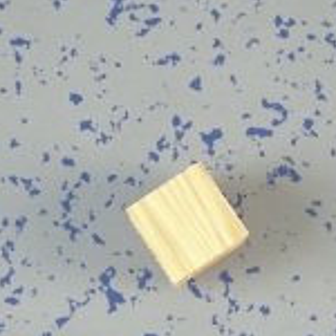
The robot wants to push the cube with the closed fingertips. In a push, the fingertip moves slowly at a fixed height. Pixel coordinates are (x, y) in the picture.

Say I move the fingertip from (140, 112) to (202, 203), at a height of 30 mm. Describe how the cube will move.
It slides, and turns clockwise by about 35° (seen from above).
